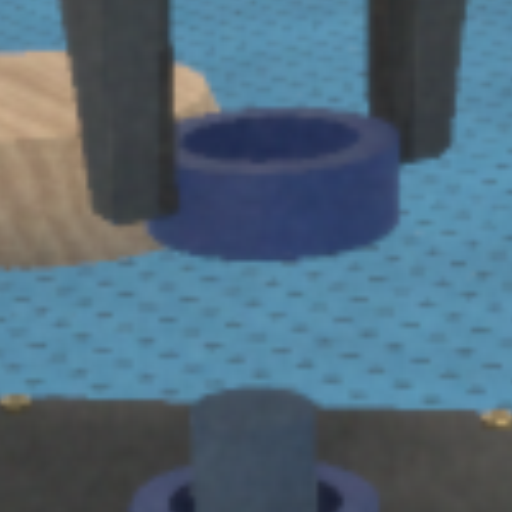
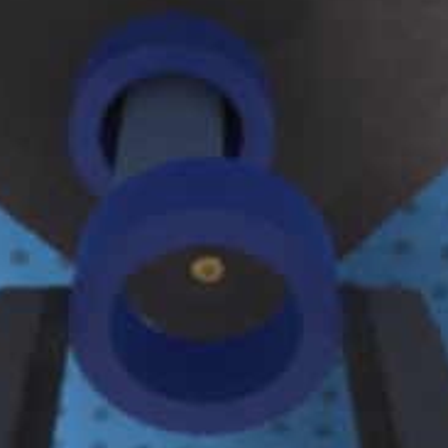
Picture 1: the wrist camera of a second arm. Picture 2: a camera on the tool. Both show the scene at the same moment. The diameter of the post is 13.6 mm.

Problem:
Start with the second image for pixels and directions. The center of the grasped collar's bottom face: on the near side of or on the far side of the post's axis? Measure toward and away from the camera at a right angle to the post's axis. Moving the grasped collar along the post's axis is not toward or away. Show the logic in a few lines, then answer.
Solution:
The second image: leading end at (205, 267), post at (169, 182)
The first image: leading end at (271, 224), post at (252, 407)
Let g be the gap along the axis, d the offset away from the second image's camera, and s the offset to the right in the second image
s ≈ 4.4 mm
In the second image it looks 8.6 mm out along the axis: 0.53 g + 0.84 d - 0.02 s = 8.6
In the first image it looks 19.9 mm out along the axis: 0.94 g - 0.29 d + 0.18 s = 19.9
Solving: g = 19.7 mm, d = -2.1 mm
So: Near side
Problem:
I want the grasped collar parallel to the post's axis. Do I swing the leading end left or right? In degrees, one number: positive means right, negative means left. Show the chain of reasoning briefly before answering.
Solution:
Leading end at (205, 267)
10 mm back along its center line: (205, 329)
If it were straight, that would be at (205, 329)
The difference has a component of 0.0 px right
At about 10.13 px/mm, that's 0.0 / 10.13 = 0.0 mm
Its rear end leans asin(0.0 / 10) = 0° that way
So: 0
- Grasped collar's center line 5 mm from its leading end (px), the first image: (270, 180)
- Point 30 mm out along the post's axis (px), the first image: (244, 144)
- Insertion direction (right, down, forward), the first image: [0.07, 0.94, 0.32]
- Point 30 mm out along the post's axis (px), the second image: (160, 347)
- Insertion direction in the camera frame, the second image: [0.00, -0.36, 0.93]
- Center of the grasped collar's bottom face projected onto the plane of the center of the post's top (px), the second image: (205, 168)
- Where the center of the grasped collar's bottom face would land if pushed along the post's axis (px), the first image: (275, 394)
